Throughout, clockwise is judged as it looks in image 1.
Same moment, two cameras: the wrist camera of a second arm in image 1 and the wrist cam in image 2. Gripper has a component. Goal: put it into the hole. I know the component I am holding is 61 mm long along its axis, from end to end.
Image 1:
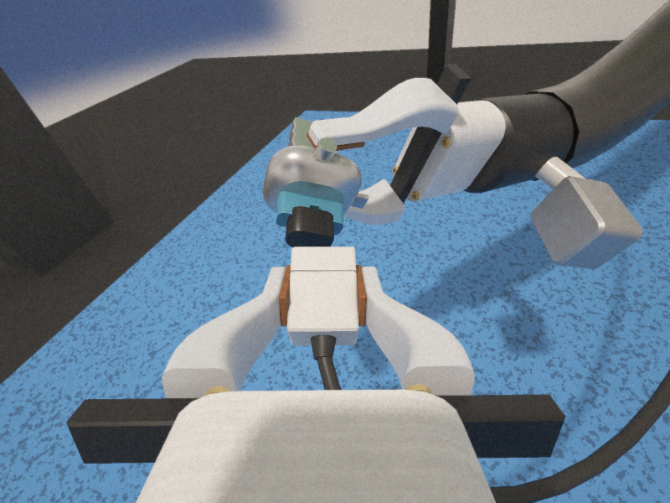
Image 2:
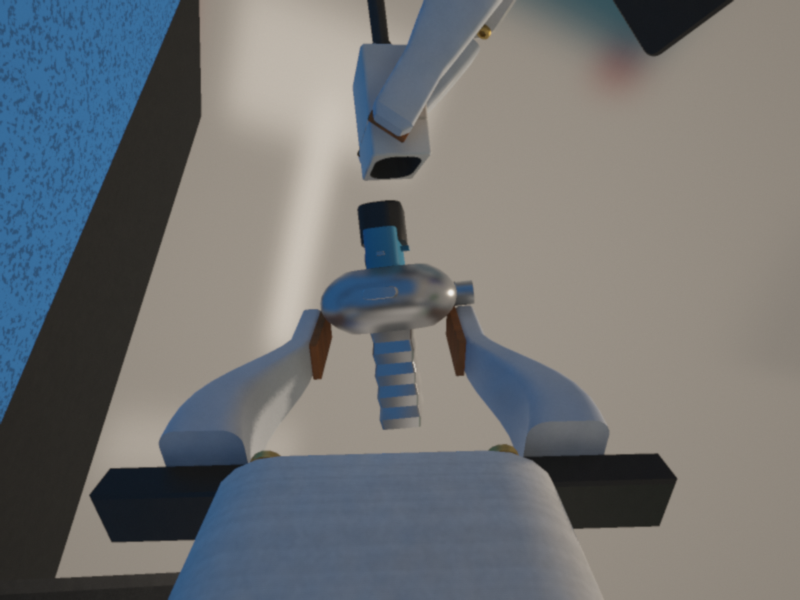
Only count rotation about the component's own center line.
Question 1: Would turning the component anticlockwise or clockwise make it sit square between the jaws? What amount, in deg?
anticlockwise, 6°
